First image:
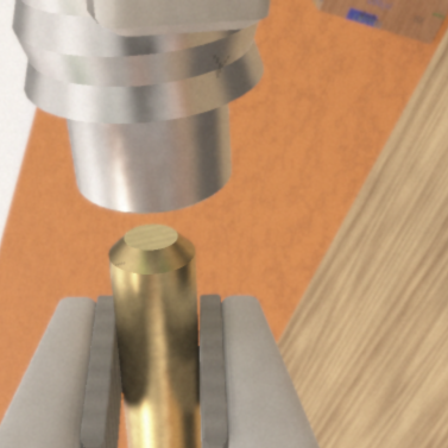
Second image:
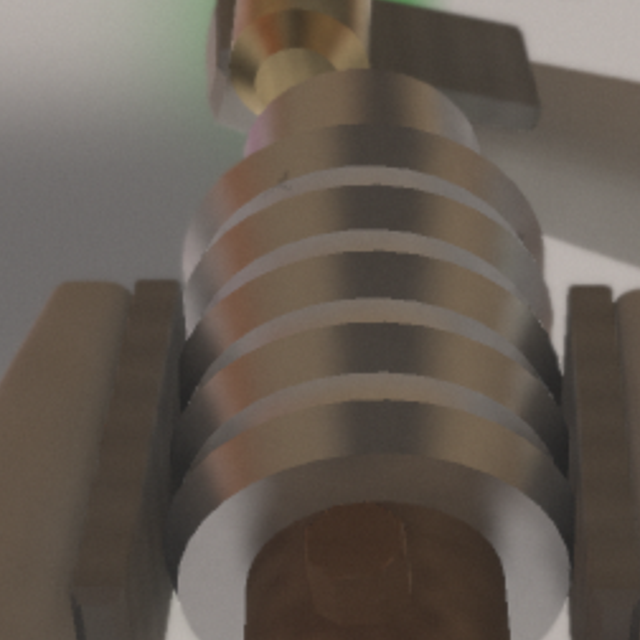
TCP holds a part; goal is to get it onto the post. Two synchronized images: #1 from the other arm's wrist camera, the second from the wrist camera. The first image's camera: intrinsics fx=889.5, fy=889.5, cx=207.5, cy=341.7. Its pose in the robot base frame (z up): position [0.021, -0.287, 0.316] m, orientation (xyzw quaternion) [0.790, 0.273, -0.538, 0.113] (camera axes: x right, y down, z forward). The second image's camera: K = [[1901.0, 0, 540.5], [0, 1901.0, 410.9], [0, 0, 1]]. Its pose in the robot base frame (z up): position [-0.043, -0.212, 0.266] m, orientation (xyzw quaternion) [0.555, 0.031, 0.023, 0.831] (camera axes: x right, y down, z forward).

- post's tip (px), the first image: [151, 236]
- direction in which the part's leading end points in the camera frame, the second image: [-0.09, -0.71, 0.70]
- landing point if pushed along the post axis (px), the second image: [363, 86]
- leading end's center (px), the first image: [154, 177]
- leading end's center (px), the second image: [362, 163]
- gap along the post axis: 7.4 mm
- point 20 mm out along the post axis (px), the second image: [284, 315]
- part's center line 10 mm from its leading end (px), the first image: [142, 55]
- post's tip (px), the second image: [298, 85]
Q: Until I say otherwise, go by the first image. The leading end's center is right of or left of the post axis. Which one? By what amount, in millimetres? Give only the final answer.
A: right, 0.7 mm
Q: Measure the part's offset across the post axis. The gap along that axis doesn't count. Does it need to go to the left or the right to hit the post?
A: left
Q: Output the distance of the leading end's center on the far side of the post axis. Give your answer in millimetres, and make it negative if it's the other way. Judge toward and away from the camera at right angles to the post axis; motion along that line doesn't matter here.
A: -3.5
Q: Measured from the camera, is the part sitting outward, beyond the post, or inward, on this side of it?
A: Inward
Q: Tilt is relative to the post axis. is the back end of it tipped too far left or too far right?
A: left
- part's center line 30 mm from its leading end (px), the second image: [376, 604]
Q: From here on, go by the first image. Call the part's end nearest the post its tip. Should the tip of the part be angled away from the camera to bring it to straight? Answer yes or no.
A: no
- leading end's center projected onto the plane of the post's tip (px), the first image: [159, 256]
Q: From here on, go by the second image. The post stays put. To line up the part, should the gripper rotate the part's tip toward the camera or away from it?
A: Rotate the tip 2° away from the camera.
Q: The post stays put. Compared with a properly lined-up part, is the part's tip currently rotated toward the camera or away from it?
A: The tip is rotated 2° toward the camera.
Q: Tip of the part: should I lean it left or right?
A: Right.
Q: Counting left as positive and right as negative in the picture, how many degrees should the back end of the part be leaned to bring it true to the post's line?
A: 2°
